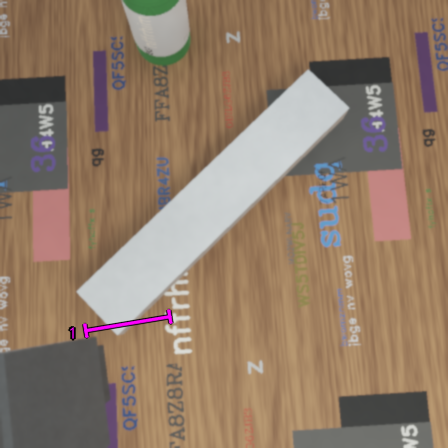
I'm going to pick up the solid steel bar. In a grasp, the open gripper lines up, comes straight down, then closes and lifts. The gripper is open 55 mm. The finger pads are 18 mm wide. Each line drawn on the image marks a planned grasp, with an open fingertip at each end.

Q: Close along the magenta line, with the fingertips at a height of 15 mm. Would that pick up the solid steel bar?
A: No
